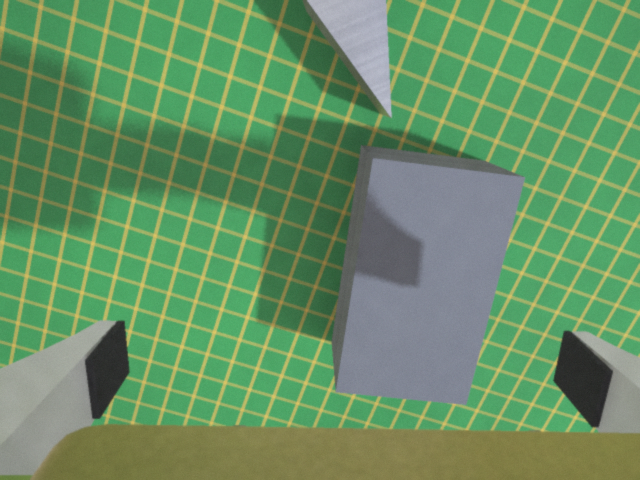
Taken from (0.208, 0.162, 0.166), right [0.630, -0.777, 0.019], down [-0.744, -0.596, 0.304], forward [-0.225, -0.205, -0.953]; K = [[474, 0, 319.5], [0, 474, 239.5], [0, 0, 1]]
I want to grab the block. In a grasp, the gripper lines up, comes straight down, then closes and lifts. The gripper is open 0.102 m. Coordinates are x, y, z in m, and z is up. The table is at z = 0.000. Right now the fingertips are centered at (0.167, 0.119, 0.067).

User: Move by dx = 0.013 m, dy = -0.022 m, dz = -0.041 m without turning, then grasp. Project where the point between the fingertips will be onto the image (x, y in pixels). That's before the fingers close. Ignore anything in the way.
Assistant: (414, 292)

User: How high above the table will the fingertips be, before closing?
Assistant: 0.026 m

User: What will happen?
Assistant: It's held firmly, and lifts cleanly.
